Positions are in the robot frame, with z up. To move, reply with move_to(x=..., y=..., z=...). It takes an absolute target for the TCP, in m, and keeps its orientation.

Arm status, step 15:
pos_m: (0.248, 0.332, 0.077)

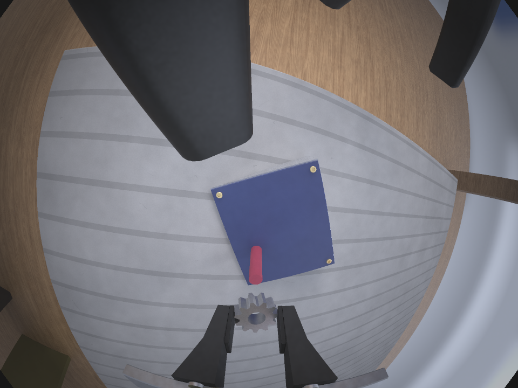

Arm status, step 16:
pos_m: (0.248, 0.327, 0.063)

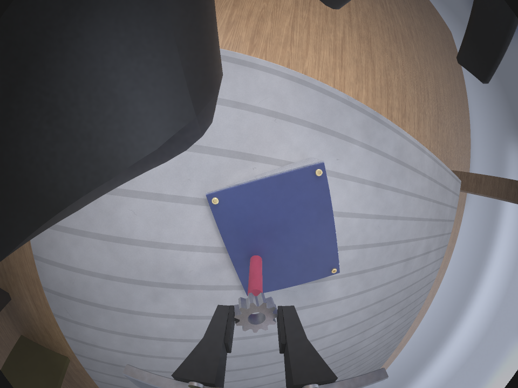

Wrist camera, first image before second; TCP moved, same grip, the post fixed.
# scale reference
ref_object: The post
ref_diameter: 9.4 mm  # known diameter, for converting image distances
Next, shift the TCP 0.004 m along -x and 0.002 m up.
move_to(x=0.244, y=0.327, z=0.065)
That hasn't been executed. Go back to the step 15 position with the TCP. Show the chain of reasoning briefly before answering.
Now at (0.248, 0.327, 0.063)
Move by (0.000, 0.005, 0.014)
x: 0.248 + 0.000 = 0.248
y: 0.327 + 0.005 = 0.332
z: 0.063 + 0.014 = 0.077
So: move_to(x=0.248, y=0.332, z=0.077)
